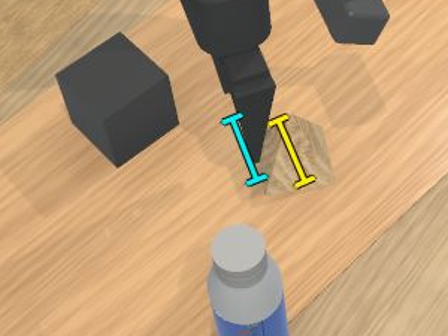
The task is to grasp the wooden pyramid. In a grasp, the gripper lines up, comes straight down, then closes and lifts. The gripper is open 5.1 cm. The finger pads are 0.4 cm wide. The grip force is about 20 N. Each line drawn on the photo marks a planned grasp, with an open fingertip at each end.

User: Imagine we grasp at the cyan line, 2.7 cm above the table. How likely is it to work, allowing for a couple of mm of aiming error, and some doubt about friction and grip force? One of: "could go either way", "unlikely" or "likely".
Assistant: unlikely
